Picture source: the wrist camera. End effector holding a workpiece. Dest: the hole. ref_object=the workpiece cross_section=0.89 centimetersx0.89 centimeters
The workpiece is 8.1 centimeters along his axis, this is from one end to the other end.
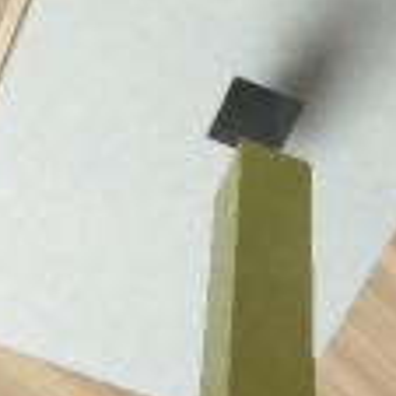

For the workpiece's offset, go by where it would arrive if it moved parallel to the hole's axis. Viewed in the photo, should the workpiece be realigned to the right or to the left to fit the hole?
Left
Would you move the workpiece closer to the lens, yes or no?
Yes
